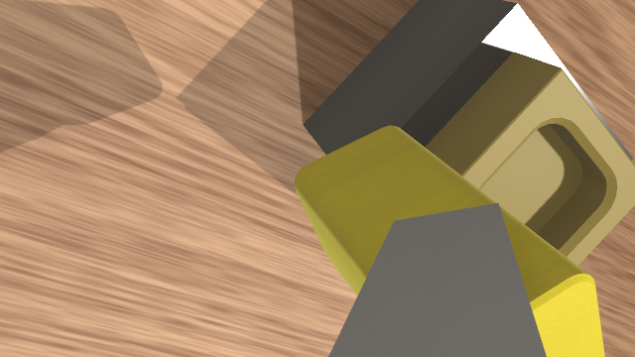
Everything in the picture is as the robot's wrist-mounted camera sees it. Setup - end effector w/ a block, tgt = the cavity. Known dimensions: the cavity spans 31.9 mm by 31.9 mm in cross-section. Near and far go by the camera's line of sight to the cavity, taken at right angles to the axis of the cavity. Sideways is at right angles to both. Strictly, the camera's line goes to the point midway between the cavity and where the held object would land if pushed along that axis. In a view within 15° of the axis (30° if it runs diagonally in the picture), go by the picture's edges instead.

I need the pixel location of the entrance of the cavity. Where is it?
[548, 199]

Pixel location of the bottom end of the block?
[363, 194]

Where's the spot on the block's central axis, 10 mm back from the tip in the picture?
[383, 214]

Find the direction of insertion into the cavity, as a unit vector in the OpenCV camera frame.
[-0.41, -0.39, 0.82]

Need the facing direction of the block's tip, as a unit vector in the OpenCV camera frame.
[-0.52, -0.45, 0.72]

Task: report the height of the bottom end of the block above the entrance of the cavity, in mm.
4.7

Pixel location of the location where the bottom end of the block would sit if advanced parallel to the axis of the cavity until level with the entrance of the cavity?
[358, 187]

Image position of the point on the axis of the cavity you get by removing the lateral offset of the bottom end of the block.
[557, 206]

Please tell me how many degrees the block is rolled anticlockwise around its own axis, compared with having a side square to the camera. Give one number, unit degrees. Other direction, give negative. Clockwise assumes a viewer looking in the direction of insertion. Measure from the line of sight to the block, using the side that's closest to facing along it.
-19

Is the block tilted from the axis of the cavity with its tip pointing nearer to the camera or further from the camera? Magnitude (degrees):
9 degrees nearer

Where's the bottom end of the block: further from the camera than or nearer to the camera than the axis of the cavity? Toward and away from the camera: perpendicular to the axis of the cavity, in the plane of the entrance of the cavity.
Nearer

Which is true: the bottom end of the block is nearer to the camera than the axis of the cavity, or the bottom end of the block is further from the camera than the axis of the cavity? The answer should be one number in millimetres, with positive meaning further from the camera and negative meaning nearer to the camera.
-42.4

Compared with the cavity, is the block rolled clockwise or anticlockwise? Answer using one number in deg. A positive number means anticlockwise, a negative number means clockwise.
-24

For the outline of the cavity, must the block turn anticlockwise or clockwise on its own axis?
Anticlockwise
